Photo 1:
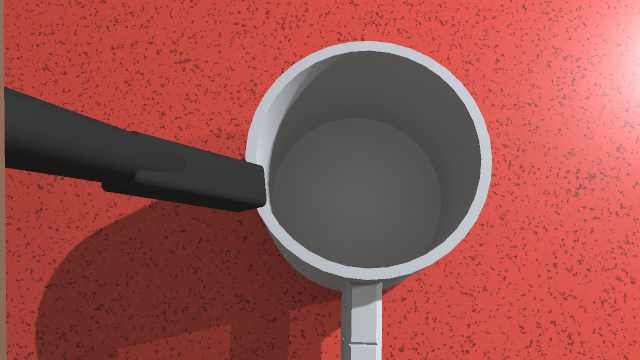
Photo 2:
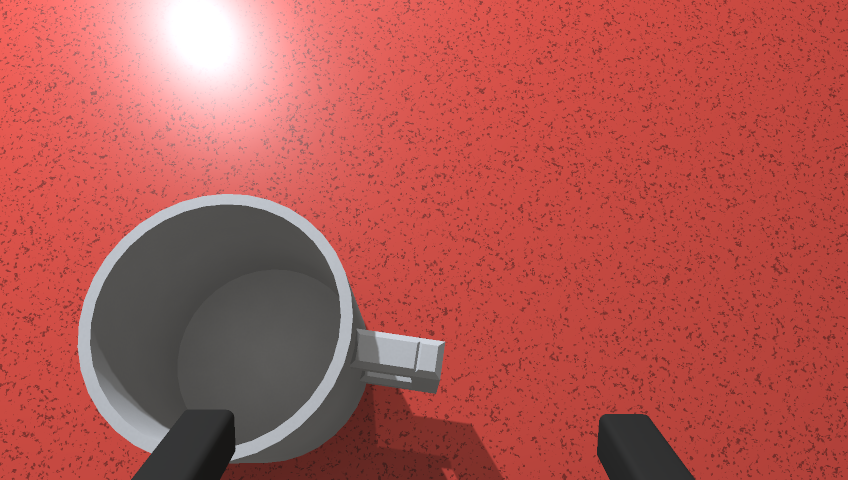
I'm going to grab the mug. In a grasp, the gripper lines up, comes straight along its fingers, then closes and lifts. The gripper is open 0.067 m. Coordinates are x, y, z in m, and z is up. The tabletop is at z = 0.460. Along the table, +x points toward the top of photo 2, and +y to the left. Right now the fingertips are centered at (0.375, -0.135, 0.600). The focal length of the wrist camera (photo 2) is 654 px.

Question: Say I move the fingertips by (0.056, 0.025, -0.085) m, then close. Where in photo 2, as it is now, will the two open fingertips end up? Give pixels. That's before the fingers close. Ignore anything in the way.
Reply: (243, 269) and (443, 271)

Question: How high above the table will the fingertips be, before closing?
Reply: 0.055 m

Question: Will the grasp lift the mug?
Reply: Yes.

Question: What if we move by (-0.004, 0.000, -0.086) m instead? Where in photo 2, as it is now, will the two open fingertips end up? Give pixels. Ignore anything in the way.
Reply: (307, 456) and (525, 458)

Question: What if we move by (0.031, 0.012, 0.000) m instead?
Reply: (188, 269) and (522, 273)

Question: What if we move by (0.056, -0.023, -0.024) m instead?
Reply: (377, 199) and (646, 203)

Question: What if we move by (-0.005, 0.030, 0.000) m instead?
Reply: (70, 461) and (438, 465)

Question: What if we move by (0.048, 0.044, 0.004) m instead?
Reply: (32, 181) and (365, 186)

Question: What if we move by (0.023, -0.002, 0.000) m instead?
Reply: (258, 309) and (599, 313)
